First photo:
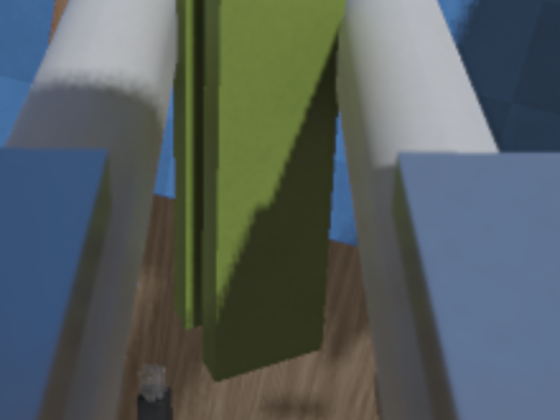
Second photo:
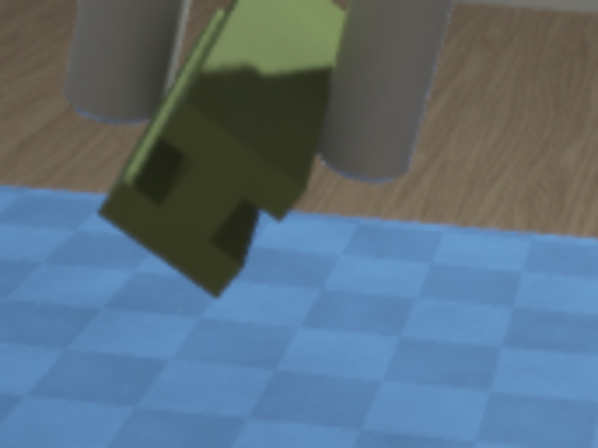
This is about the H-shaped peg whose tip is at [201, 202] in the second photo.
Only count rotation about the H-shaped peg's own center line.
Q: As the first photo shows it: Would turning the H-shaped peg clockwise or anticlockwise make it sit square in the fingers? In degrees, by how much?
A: 24° clockwise
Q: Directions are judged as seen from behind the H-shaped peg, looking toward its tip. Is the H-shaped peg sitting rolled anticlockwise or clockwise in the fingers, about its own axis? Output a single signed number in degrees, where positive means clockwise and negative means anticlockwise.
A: -24
